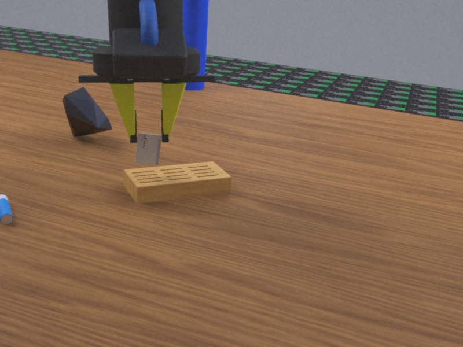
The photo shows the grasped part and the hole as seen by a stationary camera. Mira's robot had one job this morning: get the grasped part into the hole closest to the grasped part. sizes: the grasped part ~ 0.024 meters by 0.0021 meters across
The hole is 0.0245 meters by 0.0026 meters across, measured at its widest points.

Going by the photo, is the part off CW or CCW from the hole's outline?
It's off 16° CW.

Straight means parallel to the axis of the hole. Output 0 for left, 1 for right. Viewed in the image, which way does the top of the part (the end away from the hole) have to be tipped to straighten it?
0
